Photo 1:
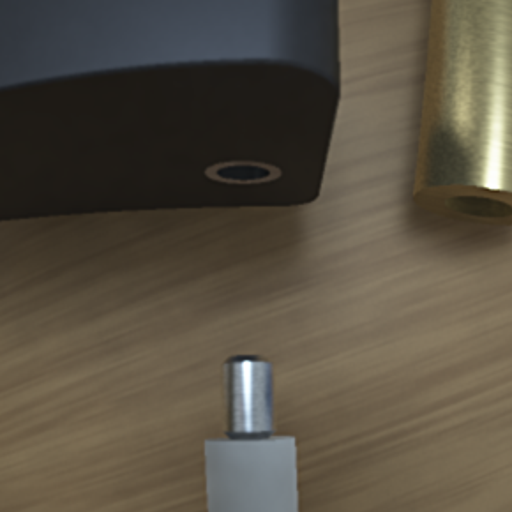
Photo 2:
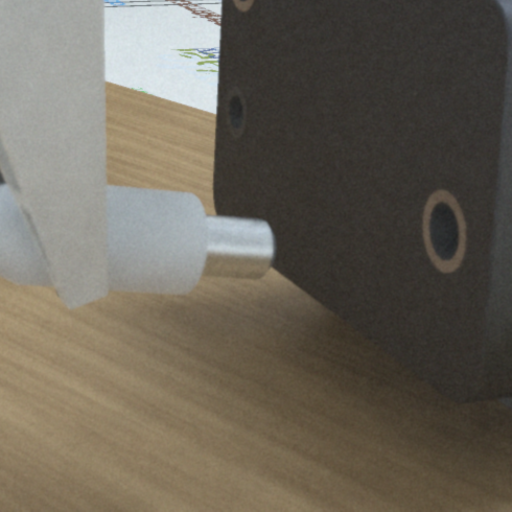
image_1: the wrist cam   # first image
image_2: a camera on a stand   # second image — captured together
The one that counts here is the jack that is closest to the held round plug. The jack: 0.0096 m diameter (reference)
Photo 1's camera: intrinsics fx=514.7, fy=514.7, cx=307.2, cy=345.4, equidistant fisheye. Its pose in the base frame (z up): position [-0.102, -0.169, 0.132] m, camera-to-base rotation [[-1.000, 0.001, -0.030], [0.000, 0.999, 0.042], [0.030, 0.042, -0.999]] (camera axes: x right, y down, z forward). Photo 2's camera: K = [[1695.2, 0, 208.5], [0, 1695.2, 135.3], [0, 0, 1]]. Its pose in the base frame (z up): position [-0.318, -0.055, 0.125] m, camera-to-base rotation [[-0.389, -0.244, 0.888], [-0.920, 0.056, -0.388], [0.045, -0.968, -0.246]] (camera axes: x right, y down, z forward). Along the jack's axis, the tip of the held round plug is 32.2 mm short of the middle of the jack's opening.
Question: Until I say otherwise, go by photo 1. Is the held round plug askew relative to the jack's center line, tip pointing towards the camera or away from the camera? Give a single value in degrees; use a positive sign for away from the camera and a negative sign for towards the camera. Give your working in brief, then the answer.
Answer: Tip at (247,356)
20 mm back along its center line: (251,473)
If it were straight, that would be at (248,469)
The difference has a component of 5.5 px towards the camera
At about 1.61 px/mm, that's 5.5 / 1.61 = 3.4 mm
Its rear end leans asin(3.4 / 20) = 10° that way, so its tip points away from the camera
Answer: 10
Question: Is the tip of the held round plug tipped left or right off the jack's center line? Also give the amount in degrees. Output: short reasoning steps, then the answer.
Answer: Tip at (247,356)
20 mm back along its center line: (251,473)
If it were straight, that would be at (248,469)
The difference has a component of 2.1 px right
At about 5.77 px/mm, that's 2.1 / 5.77 = 0.4 mm
Its rear end leans asin(0.4 / 20) = 1° that way, so its tip points left
Answer: 1 deg left
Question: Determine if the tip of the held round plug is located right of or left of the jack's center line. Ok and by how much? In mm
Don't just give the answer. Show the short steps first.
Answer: Tip at (247,356), jack at (243,172)
Gap along the axis ≈ 32.2 mm
Pushed straight in, it lands at (248,173)
Its miss has a component of 5.3 px right
Scale that way ≈ 5.69 px/mm
Offset = 5.3 / 5.69 = 0.9 mm
Answer: 0.9 mm right
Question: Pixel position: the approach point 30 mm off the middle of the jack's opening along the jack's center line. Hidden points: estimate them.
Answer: (241,344)
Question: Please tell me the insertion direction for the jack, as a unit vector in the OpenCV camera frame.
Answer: [0.00, -1.00, -0.04]
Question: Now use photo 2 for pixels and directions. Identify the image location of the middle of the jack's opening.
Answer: (444,231)
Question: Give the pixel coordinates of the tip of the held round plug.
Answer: (265,250)
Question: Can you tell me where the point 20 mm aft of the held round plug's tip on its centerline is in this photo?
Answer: (148,240)
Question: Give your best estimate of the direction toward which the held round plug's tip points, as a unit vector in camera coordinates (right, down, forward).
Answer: [0.89, 0.10, 0.45]
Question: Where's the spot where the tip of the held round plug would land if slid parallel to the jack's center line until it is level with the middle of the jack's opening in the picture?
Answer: (447,233)
